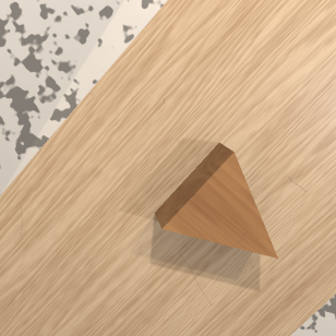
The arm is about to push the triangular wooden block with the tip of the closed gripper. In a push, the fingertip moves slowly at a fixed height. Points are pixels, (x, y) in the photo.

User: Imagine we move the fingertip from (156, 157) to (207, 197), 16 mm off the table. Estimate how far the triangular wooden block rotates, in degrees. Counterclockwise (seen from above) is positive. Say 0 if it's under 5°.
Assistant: 0

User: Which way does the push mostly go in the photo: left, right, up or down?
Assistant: right
